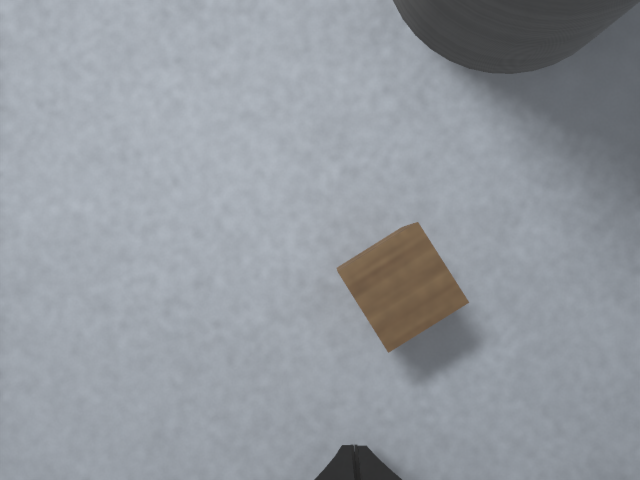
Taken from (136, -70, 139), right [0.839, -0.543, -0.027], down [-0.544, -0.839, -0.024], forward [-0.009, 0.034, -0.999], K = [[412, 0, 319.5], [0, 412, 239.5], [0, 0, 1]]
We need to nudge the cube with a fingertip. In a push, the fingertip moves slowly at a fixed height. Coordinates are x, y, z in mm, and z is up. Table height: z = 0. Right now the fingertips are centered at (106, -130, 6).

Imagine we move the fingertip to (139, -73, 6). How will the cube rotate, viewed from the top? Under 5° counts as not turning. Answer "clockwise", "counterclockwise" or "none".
clockwise

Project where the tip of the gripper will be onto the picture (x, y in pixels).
(344, 250)

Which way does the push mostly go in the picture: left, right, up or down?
up

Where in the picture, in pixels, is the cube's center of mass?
(395, 283)

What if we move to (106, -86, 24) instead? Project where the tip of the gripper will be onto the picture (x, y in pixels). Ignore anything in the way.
(270, 355)

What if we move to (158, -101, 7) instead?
(444, 291)
